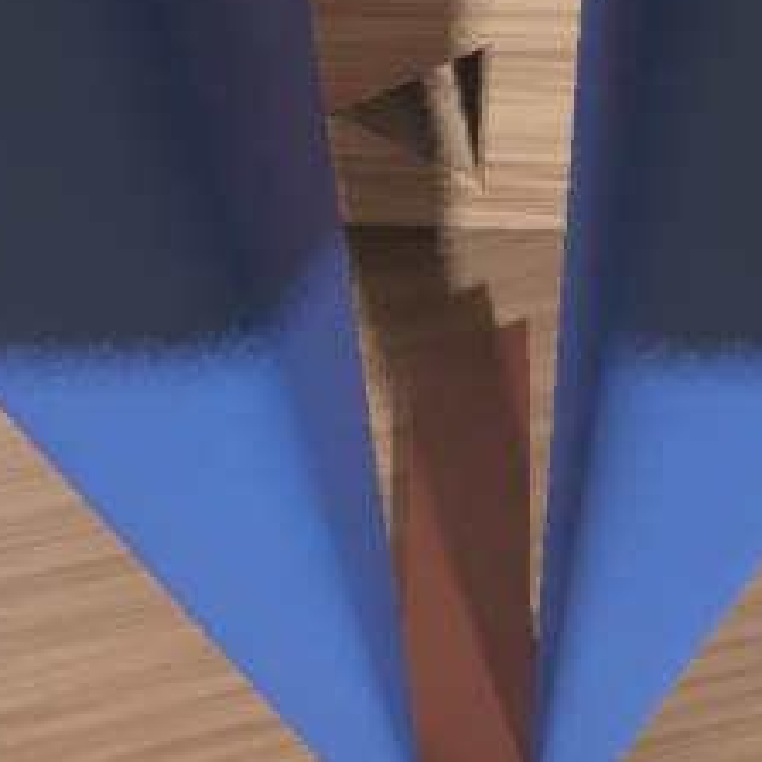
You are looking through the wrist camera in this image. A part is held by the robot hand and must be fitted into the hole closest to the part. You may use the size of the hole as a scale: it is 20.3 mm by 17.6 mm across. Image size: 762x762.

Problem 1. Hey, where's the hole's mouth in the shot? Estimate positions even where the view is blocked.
(431, 123)
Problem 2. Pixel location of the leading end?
(487, 359)
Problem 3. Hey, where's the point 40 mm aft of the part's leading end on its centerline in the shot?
(487, 666)
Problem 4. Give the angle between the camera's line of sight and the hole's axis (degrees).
47°
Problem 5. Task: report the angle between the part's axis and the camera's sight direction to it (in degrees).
56°
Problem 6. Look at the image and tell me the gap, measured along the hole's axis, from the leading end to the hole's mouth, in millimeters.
24.1 mm
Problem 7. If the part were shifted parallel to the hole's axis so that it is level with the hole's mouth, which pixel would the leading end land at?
(488, 190)
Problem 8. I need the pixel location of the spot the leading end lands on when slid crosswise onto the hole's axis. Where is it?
(429, 301)
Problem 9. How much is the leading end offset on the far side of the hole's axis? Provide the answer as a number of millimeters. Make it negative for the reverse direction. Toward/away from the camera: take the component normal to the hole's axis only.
10.8
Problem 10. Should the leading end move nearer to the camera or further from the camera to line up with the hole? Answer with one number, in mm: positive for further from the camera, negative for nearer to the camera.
-10.8
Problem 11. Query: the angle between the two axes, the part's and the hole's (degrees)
0°
